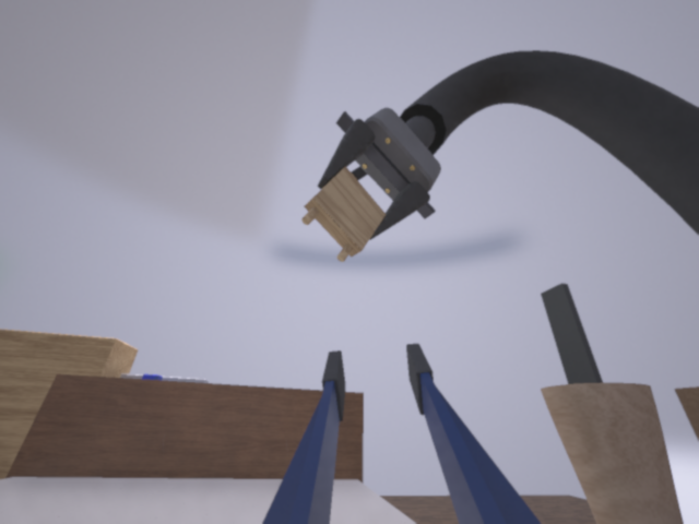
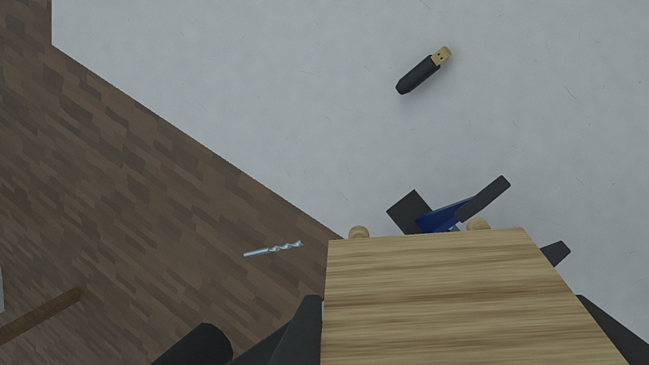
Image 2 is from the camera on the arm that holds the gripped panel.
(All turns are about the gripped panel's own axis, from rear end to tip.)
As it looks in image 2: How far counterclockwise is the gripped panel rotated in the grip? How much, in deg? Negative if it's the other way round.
5
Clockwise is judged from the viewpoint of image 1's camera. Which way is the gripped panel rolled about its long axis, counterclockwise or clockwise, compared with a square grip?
Clockwise
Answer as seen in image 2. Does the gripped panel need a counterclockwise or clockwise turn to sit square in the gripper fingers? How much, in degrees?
Clockwise, 5°
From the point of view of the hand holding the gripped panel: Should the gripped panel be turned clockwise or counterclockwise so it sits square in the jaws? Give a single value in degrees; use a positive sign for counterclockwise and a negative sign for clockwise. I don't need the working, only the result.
-5
